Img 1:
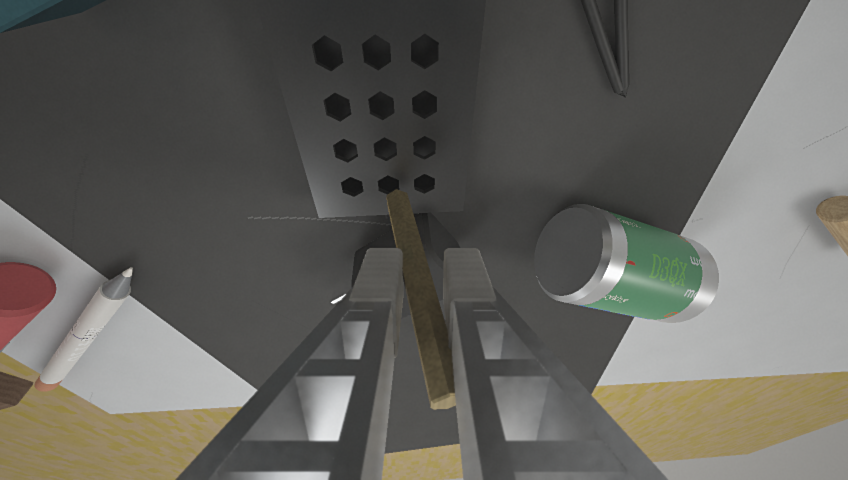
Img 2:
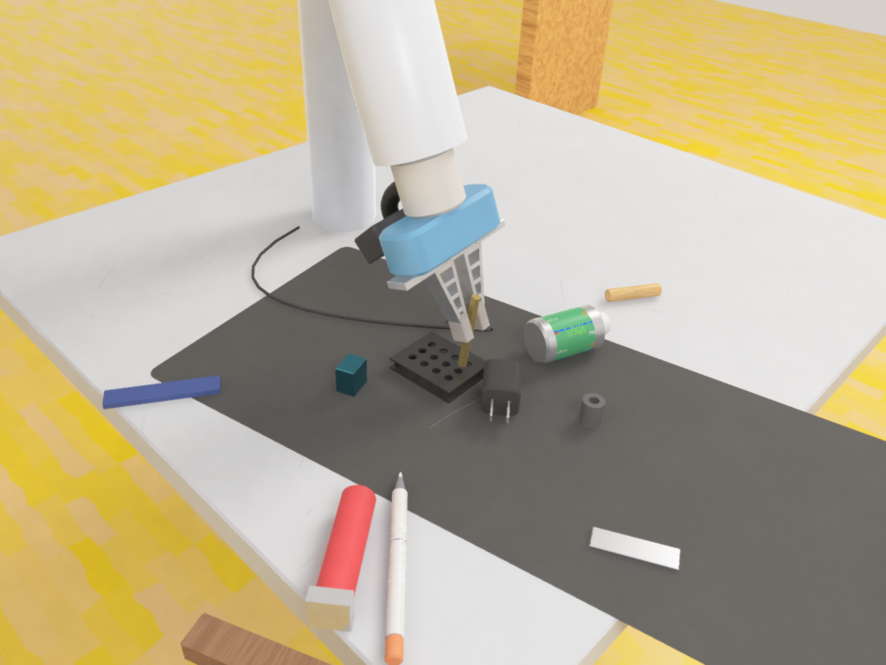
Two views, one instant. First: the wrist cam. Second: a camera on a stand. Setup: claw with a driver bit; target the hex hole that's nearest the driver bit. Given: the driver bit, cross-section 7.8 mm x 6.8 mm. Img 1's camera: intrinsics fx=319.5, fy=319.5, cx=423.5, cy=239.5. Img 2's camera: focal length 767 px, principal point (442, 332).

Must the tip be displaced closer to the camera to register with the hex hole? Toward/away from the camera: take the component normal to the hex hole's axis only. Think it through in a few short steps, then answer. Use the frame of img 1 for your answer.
Img 1: tip at (396, 198), hex hole at (388, 185)
Img 2: tip at (462, 365), hex hole at (458, 370)
Let g be the gap along the axis, d the offset away from img 1's camera, and s the offset to the right in img 1
s ≈ 2.7 mm
In img 1 it looks 3.9 mm out along the axis: 0.56 g + 0.83 d - 0.02 s = 3.9
In img 2 it looks 4.8 mm out along the axis: 0.78 g - 0.41 d + 0.47 s = 4.8
Solving: g = 5.2 mm, d = 1.3 mm
=> yes
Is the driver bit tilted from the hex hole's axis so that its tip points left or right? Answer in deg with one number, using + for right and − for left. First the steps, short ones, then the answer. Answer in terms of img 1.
Tip at (396, 198)
50 mm back along its center line: (431, 336)
If it were straight, that would be at (400, 336)
The difference has a component of 31.7 px right
At about 4.59 px/mm, that's 31.7 / 4.59 = 6.9 mm
Its tail end leans asin(6.9 / 50) = 8° that way, so its tip points left
=> -8
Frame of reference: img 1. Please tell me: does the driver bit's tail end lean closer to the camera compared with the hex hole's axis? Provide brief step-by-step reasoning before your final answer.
If it were straight, the driver bit would be seen about 36° from end-on
It's seen about 38° from end-on
Its tail end leans 38 - 36 = 2° farther from the camera, so its tip points closer to the camera
=> no
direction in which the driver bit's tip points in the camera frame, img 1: [-0.21, -0.70, 0.68]
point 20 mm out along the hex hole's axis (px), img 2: (459, 351)
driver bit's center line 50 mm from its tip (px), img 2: (472, 312)
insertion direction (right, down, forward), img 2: [-0.04, 0.81, 0.58]
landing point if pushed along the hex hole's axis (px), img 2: (461, 370)
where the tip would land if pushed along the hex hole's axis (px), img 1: (396, 188)
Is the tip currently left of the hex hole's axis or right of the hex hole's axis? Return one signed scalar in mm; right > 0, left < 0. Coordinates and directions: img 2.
2.7
